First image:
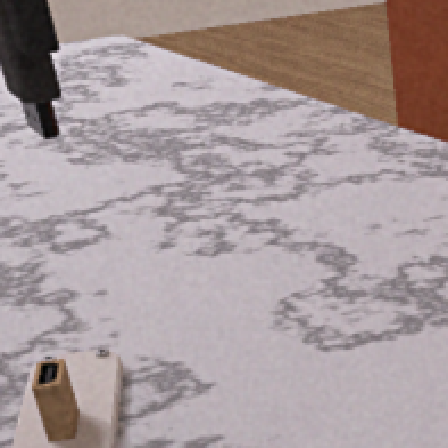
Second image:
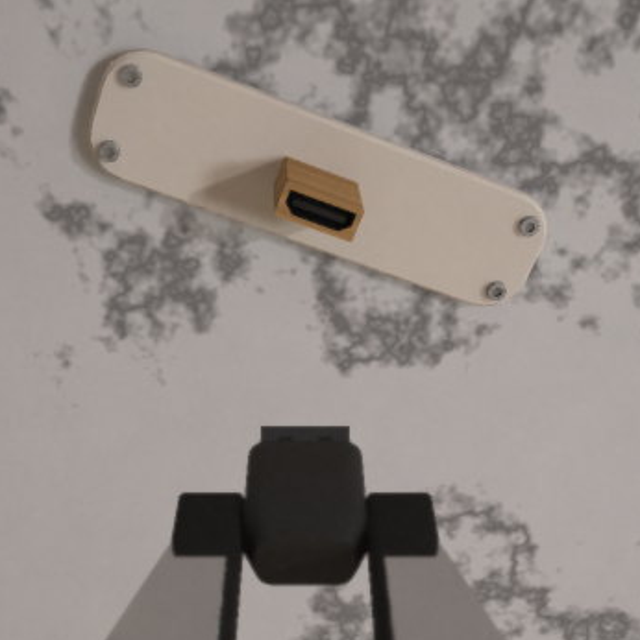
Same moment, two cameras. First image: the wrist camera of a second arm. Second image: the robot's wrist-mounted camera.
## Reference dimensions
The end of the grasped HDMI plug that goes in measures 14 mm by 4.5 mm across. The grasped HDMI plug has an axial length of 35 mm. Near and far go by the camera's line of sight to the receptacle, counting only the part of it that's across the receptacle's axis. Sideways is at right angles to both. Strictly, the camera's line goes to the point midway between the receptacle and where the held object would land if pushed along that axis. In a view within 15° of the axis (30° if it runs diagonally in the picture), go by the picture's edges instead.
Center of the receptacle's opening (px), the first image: [48, 373]
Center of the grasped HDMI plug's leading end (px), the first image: [45, 131]
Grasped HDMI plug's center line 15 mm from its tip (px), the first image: [27, 69]
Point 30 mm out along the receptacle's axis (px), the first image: [17, 270]
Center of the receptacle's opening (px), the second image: [319, 212]
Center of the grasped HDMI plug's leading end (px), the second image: [305, 437]
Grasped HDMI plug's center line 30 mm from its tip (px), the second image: [305, 541]
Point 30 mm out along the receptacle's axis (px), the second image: [327, 270]
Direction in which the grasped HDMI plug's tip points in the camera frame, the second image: [0.00, -0.54, 0.84]
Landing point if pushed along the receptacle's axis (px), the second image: [293, 281]
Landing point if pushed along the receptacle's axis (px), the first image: [107, 364]
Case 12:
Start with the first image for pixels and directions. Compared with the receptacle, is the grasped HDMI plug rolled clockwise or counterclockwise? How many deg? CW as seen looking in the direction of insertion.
Counterclockwise, 21°
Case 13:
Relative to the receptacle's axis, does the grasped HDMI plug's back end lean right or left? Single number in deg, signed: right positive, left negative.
-1
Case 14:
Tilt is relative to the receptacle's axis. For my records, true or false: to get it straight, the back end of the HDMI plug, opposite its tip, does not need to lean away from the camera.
False
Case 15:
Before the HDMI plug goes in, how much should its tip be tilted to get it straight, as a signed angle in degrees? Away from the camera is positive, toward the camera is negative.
-2°
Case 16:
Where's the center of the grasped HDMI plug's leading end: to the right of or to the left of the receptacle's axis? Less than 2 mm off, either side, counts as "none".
Right
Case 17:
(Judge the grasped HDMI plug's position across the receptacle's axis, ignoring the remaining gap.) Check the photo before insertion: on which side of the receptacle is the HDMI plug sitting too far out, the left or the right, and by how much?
The right, 15.4 mm
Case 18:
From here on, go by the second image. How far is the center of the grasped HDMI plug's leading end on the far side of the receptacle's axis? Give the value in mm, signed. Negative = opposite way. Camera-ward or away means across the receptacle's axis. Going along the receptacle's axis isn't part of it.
14.1
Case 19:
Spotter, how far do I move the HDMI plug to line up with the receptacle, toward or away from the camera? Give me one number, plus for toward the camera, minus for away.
+14.1 mm
